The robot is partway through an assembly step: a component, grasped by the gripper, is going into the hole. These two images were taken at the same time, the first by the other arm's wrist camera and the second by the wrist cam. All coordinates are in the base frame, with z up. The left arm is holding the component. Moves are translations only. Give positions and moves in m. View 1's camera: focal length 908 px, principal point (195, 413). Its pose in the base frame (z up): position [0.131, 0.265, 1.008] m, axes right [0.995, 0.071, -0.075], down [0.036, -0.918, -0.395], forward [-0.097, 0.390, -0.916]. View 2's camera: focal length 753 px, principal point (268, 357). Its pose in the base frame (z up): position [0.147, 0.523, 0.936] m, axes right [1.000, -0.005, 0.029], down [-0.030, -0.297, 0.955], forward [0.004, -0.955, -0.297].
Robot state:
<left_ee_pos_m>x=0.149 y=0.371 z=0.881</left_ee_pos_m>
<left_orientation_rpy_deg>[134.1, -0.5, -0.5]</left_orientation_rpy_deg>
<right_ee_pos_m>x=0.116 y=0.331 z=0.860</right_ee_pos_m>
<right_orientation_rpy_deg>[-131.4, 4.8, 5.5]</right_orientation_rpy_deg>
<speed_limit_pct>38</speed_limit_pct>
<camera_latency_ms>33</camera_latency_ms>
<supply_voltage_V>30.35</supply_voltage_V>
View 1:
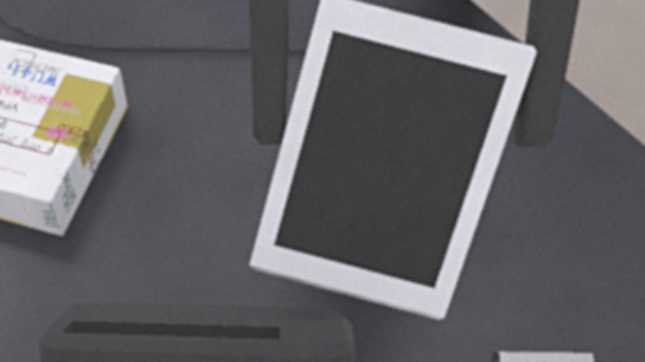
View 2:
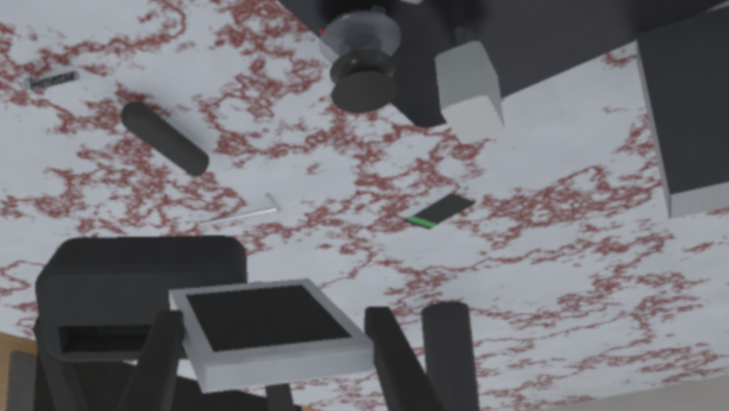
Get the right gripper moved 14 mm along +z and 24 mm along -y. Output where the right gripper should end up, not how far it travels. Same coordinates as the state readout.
x=0.116 y=0.307 z=0.874
